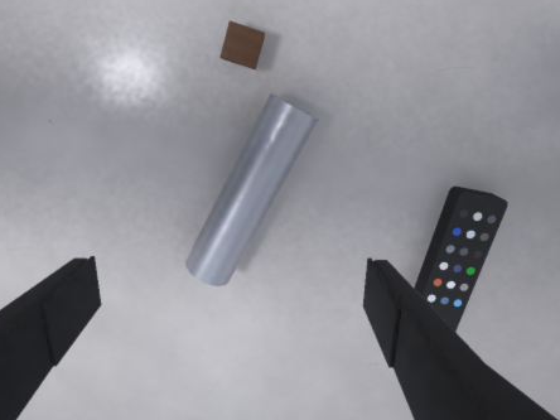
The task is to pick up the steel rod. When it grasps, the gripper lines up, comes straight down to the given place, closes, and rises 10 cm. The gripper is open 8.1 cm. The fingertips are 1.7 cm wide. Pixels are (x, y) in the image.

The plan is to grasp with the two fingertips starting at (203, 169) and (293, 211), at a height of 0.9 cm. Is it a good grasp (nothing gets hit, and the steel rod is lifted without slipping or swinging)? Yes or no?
Yes
